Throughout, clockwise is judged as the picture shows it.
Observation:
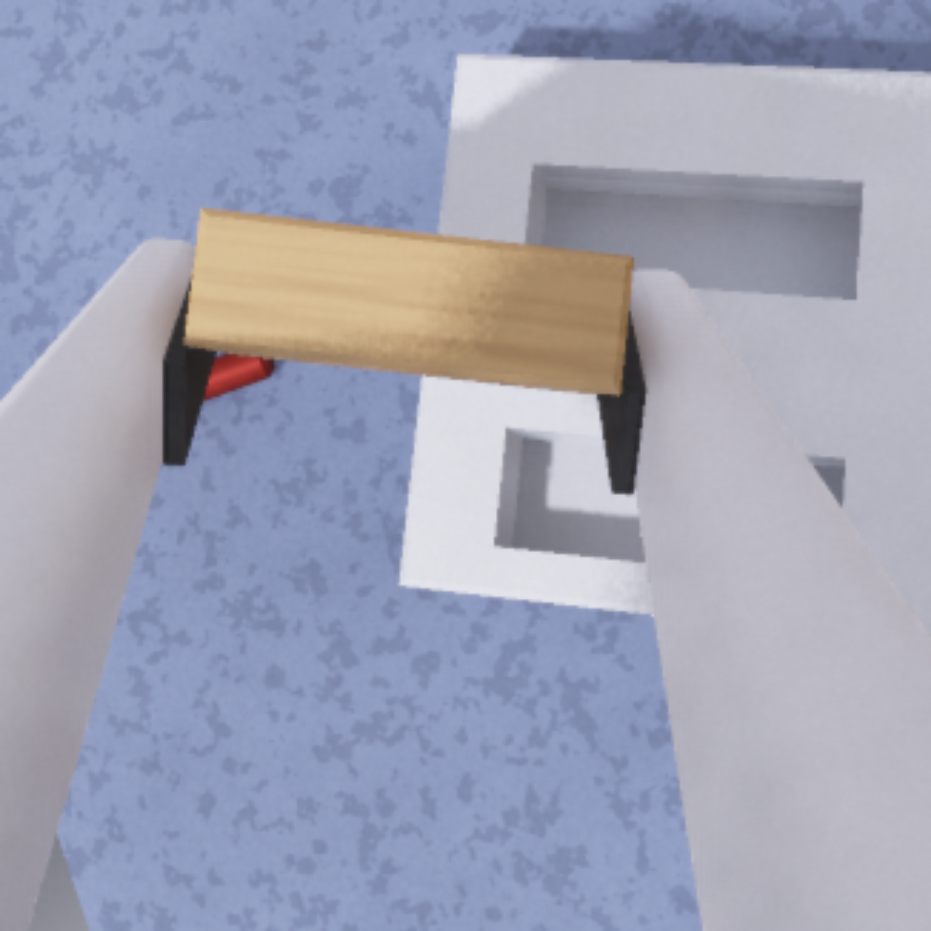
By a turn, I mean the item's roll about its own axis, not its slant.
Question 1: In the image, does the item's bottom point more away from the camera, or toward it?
Away
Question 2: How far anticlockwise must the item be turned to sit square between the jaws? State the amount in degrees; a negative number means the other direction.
+3
